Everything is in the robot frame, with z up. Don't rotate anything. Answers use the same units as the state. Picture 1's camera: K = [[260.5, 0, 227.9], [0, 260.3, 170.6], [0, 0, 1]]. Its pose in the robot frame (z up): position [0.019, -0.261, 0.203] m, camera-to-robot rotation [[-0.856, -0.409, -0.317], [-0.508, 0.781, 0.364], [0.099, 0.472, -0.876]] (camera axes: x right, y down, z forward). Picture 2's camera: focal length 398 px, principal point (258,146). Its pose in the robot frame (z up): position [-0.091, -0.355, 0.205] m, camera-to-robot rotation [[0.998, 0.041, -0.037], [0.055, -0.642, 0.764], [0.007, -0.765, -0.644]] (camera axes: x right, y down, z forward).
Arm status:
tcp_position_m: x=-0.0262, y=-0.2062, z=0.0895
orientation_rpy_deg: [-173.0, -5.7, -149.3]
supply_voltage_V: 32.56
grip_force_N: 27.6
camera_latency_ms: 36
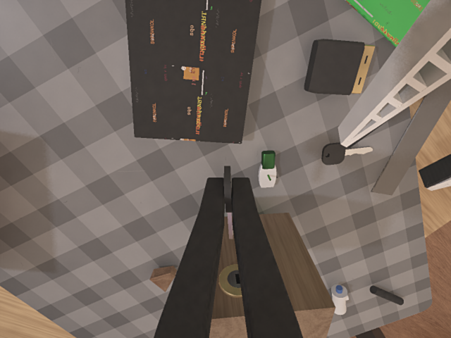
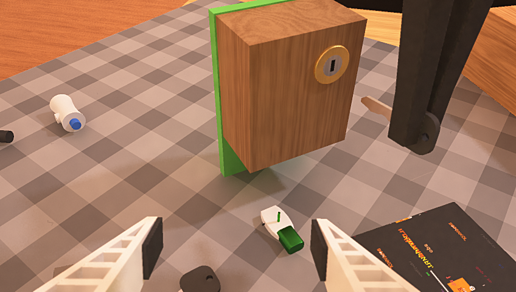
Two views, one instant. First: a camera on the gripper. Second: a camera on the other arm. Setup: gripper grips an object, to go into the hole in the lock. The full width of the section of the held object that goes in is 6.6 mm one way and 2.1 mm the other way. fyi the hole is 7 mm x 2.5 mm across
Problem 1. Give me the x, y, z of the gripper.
x=-0.0262, y=-0.2062, z=0.0895
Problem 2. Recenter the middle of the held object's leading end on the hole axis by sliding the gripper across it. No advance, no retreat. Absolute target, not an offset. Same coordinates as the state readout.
x=-0.0289, y=-0.2078, z=0.0983
